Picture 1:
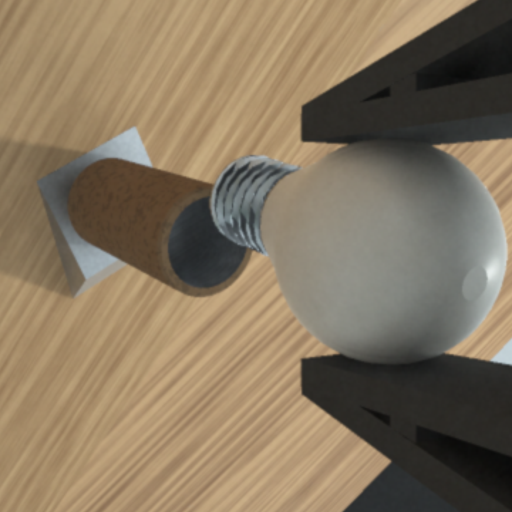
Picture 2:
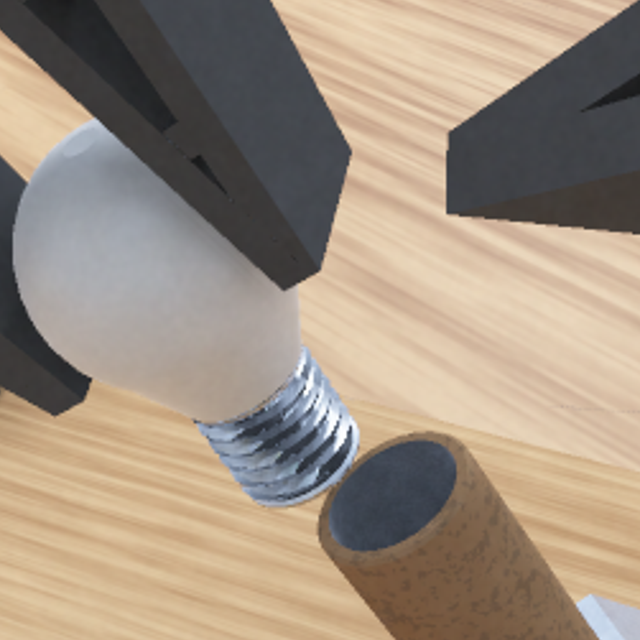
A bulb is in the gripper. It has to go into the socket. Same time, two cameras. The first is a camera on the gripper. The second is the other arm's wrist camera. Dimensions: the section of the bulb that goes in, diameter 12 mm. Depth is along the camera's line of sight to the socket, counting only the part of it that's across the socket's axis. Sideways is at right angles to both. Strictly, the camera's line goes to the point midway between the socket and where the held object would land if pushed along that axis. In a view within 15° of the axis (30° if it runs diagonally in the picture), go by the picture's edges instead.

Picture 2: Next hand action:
Tilt the bulb's tail end 2° left, pivoting on its leading end. Shift the bulb 4.5 mm right and 5.7 mm toward the camera. Then slide it straight in.
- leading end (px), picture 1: (246, 197)
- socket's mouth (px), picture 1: (209, 242)
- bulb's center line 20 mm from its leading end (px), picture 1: (346, 235)
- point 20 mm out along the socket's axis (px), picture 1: (299, 278)
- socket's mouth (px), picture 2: (391, 494)
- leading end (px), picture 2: (303, 462)
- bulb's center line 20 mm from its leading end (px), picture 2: (193, 304)
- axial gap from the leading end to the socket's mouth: 4.5 mm
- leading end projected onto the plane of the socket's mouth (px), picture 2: (328, 494)
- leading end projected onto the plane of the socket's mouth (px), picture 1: (227, 192)
